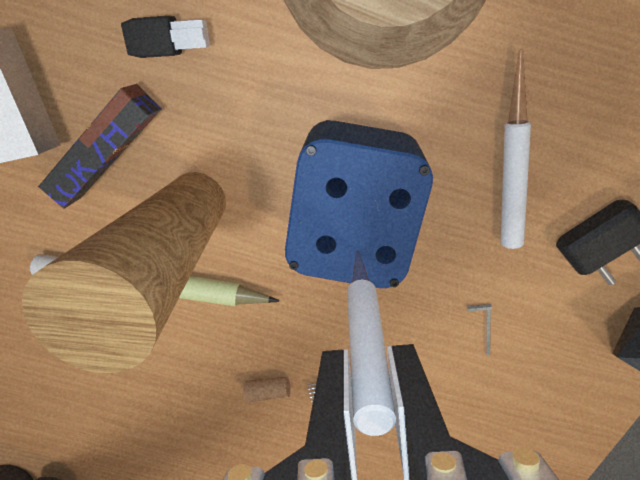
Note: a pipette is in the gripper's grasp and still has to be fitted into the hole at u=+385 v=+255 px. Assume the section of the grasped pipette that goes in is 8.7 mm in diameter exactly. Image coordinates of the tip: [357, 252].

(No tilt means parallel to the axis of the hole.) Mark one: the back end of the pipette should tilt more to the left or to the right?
left
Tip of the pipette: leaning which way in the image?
Left
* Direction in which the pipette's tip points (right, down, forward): [0.03, -0.45, 0.89]
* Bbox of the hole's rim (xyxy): [375, 245, 396, 264]
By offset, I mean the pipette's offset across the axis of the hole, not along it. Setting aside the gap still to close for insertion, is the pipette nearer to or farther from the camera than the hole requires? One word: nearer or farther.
nearer
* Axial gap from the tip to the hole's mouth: 0.2 mm
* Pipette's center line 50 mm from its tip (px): [364, 316]
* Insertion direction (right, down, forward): [0.07, -0.43, 0.90]
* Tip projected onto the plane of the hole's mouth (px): [357, 252]
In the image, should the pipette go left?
No
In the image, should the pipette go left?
No
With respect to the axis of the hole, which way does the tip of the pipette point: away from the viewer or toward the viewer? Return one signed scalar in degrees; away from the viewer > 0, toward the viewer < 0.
-1
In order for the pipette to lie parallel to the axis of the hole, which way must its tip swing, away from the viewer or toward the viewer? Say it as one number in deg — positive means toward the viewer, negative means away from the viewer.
-1
